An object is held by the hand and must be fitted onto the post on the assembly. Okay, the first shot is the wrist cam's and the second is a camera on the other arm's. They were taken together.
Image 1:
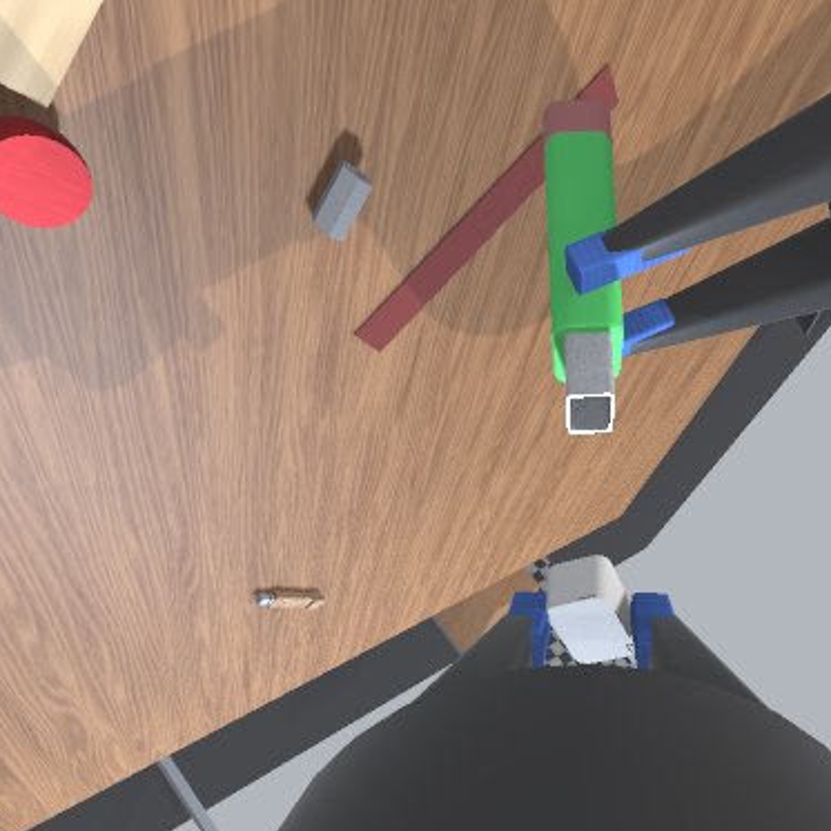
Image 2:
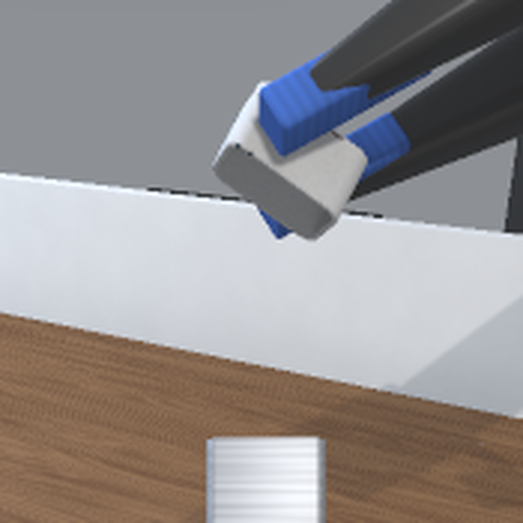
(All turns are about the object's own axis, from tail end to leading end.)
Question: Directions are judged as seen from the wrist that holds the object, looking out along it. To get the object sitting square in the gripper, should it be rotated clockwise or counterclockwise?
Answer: Clockwise
